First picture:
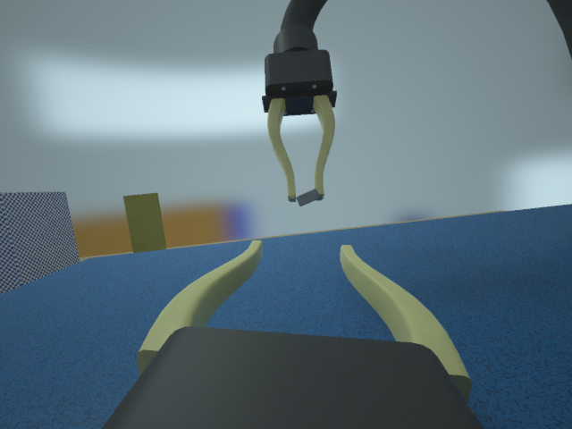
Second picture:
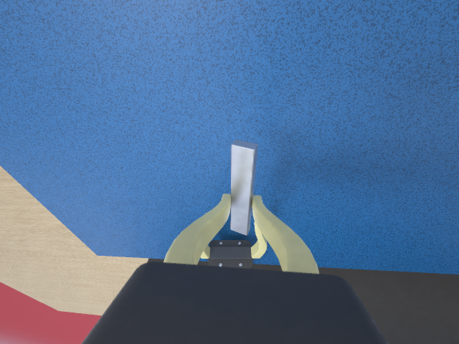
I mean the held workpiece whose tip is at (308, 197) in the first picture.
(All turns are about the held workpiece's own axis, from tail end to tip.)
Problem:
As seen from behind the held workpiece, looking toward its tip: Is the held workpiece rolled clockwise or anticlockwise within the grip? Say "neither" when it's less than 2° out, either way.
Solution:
Clockwise

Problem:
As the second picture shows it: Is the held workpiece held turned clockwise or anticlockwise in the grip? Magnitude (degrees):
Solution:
20° clockwise
